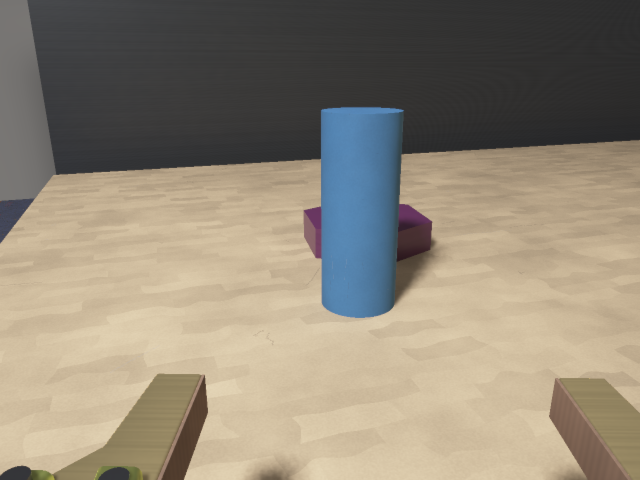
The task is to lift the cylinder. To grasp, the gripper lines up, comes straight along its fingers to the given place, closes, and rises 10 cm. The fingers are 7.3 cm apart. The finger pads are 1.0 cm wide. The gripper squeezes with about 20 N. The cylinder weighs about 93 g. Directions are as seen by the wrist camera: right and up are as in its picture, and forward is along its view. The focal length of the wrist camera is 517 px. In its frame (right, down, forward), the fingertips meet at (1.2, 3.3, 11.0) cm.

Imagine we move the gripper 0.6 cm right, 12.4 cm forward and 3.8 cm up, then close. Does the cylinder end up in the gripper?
No.

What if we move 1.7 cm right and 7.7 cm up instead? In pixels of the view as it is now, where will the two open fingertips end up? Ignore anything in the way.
(284, 31) and (631, 29)
